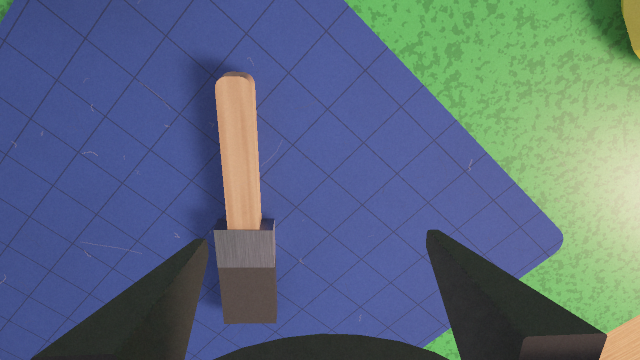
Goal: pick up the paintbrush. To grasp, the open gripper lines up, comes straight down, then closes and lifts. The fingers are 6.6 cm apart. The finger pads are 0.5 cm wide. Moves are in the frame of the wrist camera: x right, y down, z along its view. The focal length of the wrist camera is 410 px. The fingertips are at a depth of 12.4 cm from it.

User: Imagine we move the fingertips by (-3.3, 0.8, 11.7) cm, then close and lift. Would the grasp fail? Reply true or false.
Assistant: false

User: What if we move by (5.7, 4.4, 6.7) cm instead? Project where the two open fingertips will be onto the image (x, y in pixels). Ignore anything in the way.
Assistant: (370, 317) and (511, 311)

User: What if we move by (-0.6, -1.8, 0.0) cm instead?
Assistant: (188, 186) and (406, 178)

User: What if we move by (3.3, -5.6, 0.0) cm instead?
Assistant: (316, 61) and (534, 54)

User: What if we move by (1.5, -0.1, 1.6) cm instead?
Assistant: (264, 235) and (458, 227)

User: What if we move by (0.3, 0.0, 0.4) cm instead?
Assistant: (221, 244) and (434, 235)

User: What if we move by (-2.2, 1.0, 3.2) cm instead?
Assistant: (173, 258) and (347, 251)
